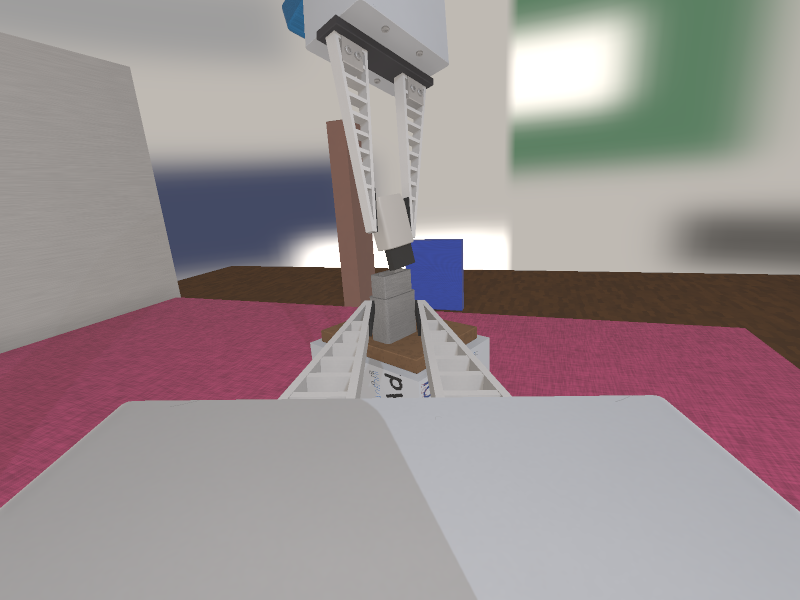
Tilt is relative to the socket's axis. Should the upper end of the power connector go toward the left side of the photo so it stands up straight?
No

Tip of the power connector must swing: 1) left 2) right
1

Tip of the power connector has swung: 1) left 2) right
2

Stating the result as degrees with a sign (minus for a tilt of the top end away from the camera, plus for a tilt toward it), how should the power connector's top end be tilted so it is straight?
+4.8°

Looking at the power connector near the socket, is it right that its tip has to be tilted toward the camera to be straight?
No

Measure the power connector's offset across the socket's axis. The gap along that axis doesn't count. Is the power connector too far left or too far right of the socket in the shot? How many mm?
Right, 7.5 mm
